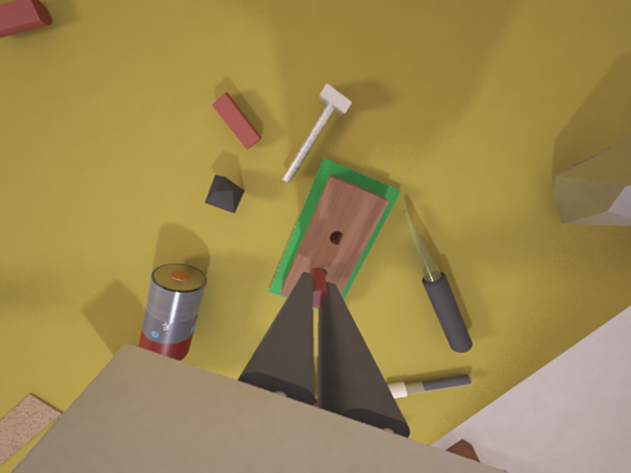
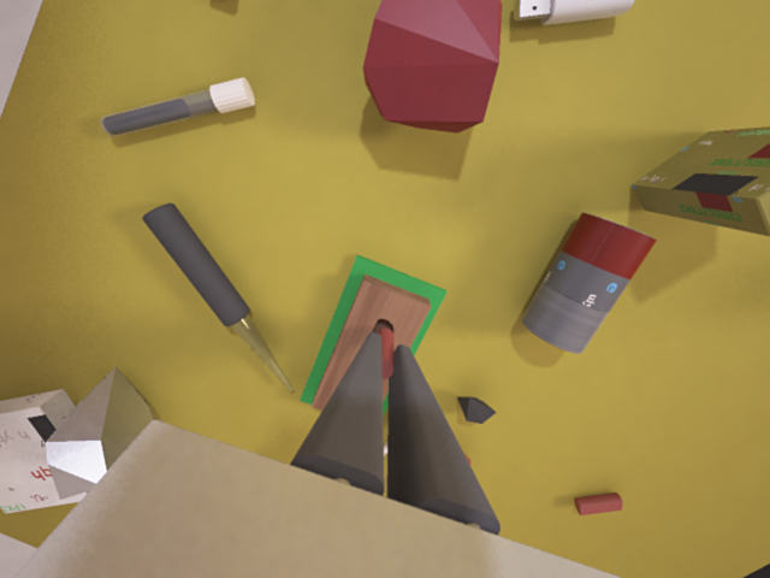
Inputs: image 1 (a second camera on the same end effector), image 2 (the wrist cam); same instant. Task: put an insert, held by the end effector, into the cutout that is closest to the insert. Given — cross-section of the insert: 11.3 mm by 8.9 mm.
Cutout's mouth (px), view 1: (318, 276)
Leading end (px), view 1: (317, 276)
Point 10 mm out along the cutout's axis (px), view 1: (319, 284)
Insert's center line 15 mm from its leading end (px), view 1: (318, 287)
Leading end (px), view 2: (383, 337)
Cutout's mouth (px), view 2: (381, 330)
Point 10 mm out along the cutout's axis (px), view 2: (381, 339)
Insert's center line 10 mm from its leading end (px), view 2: (382, 347)
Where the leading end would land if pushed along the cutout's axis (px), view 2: (383, 334)
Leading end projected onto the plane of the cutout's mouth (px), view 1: (317, 273)

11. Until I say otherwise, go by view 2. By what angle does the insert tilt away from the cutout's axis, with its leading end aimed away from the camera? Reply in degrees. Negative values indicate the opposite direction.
-2

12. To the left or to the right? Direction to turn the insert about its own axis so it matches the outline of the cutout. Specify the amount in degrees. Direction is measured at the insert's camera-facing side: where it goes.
3 degrees left

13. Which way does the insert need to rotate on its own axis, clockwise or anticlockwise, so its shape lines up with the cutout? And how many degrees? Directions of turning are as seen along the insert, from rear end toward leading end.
3 degrees anticlockwise

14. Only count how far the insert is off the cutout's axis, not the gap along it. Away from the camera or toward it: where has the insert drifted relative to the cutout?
Away from it

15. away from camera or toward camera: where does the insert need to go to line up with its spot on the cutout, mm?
toward camera, 2 mm

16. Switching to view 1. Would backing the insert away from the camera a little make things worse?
No

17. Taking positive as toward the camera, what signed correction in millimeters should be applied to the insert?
-2 mm
